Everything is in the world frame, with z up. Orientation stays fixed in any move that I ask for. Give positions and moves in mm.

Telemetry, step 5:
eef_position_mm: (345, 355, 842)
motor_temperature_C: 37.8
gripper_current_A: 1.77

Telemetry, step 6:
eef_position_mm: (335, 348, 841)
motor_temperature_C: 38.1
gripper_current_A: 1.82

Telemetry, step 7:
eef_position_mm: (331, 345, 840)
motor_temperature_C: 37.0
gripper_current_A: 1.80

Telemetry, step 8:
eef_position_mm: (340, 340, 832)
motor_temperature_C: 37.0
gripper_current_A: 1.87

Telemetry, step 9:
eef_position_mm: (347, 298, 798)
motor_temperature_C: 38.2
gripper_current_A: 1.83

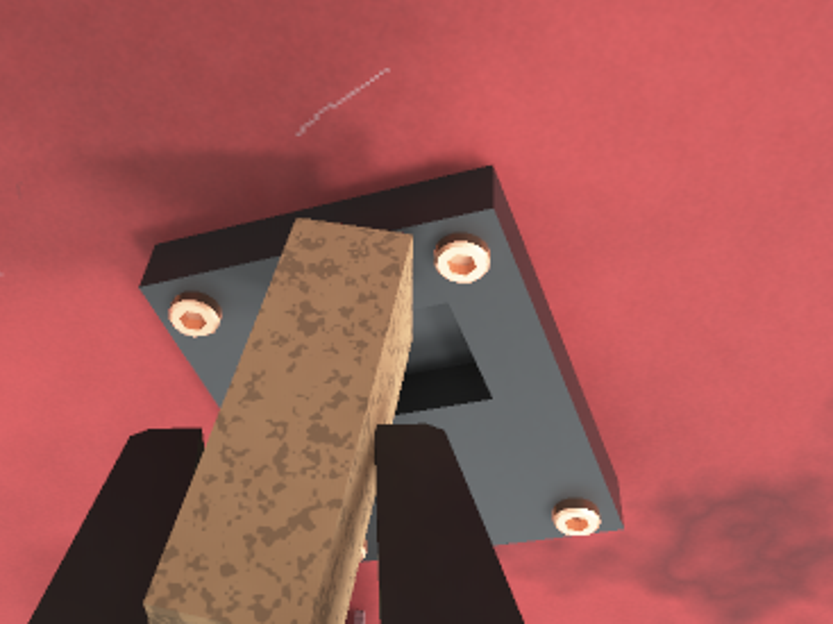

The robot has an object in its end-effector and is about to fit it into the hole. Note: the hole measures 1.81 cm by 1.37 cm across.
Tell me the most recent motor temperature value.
38.2 C
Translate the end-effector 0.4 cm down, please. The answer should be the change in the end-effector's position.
(0, 0, -4)
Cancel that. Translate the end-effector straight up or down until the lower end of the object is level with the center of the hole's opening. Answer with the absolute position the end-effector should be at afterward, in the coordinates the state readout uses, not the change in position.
(347, 298, 794)
